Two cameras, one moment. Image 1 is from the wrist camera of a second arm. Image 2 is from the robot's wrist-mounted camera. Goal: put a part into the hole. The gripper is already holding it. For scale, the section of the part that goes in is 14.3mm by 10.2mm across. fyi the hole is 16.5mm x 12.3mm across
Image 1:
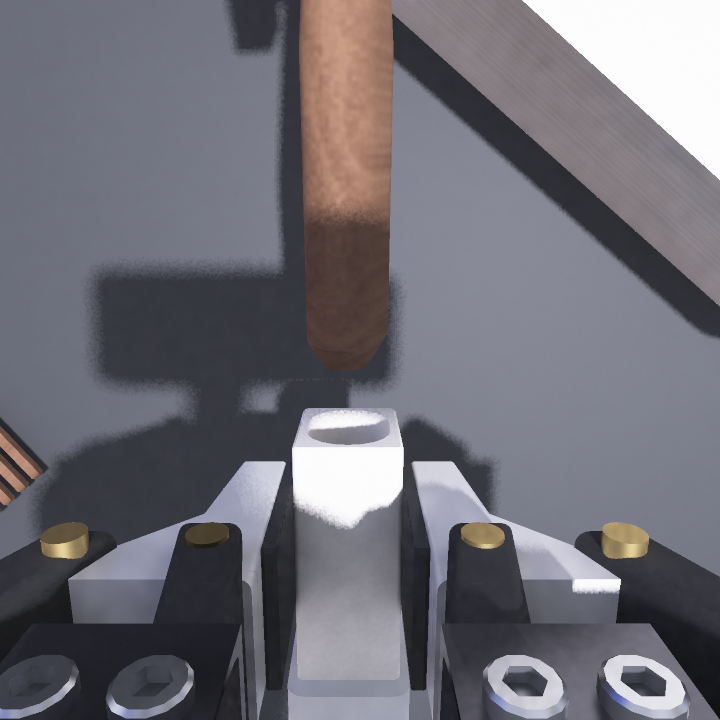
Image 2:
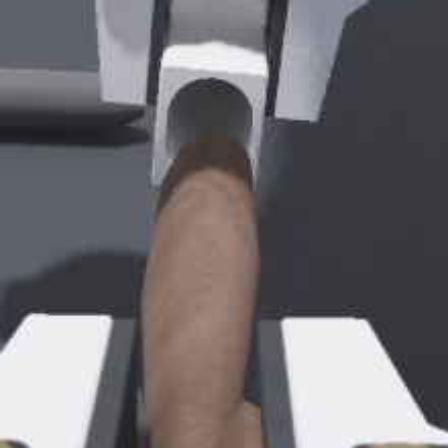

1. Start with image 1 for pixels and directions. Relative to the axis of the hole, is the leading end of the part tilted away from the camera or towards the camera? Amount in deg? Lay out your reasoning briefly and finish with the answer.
If it were straight, the part would be seen about 78° from end-on
It's seen about 69° from end-on
Its back end leans 78 - 69 = 9° towards the camera, so its leading end points away from the camera
Answer: Away, 9°

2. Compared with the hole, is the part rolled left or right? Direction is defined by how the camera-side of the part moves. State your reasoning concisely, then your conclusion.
Across its leading end, its midline runs from (330, 357) to (366, 363)
Matched to the hole, that would run from (328, 360) to (368, 360)
So it's rolled about 24° left
Answer: Left

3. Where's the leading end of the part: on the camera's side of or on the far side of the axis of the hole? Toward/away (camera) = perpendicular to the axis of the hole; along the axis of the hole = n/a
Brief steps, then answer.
Image 1: leading end at (348, 360), hole at (348, 425)
Image 2: leading end at (206, 172), hole at (208, 131)
Let g be the gap along the axis, d the offset away from image 1's camera, and s the offset to the right in image 1
s ≈ 0.0 mm
In image 1 it looks 9.8 mm out along the axis: 0.95 g + 0.32 d = 9.8
In image 2 it looks 5.7 mm out along the axis: 0.39 g + 0.92 d - 0.02 s = 5.7
Solving: g = 9.6 mm, d = 2.1 mm
Answer: Far side

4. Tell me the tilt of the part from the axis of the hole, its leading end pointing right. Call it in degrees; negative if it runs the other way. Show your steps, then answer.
Leading end at (348, 360)
30 mm back along its center line: (347, 150)
If it were straight, that would be at (347, 152)
The difference has a component of 0.0 px left
At about 7.3 px/mm, that's 0.0 / 7.3 = 0.0 mm
Its back end leans asin(0.0 / 30) = 0° that way
Answer: 0
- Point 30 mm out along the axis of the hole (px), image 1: (348, 221)
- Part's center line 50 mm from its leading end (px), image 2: (198, 317)
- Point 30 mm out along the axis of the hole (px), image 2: (202, 227)
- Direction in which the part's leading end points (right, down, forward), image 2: [-0.01, -0.25, 0.97]
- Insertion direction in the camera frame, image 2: [0.00, -0.39, 0.92]
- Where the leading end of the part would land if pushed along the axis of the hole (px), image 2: (207, 145)
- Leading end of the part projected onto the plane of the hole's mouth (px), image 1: (348, 421)
